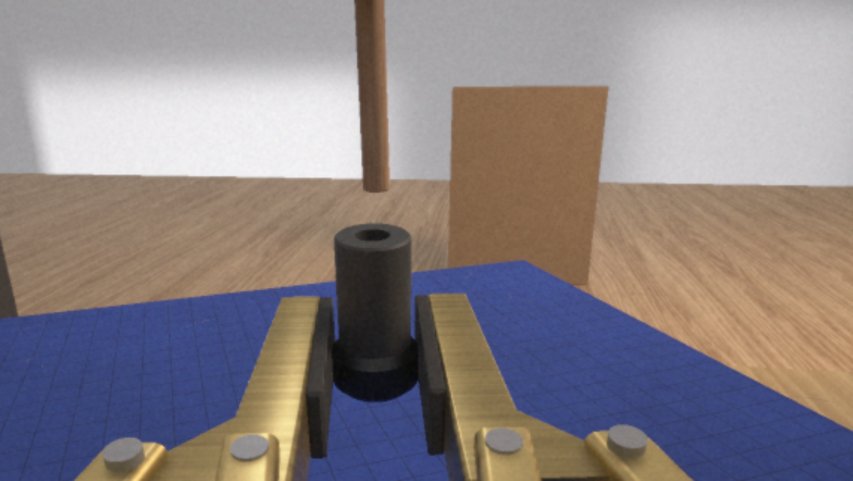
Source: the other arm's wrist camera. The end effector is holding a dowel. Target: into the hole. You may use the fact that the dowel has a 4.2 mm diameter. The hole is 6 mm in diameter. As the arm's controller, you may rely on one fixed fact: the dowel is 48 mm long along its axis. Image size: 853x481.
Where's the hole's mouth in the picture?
[372, 235]
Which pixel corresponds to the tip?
[376, 190]
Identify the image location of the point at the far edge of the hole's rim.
[372, 229]
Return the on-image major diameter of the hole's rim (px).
36 px
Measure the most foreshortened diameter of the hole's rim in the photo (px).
12 px
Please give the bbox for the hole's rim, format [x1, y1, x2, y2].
[354, 229, 390, 241]
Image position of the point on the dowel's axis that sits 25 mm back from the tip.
[369, 14]
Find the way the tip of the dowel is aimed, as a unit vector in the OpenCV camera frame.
[0.03, 0.93, 0.37]
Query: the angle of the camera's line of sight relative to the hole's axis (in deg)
70°
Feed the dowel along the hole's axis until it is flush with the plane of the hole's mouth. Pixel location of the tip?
[377, 240]
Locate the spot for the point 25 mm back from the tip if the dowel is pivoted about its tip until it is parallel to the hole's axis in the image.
[373, 14]
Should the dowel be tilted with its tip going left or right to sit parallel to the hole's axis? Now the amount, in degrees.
left, 1°
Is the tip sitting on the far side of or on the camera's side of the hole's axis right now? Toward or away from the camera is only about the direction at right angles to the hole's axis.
camera's side
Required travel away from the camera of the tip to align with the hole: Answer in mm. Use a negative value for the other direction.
2.8
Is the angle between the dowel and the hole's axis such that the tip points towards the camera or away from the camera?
towards
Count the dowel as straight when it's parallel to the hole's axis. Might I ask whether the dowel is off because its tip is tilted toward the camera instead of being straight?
Yes
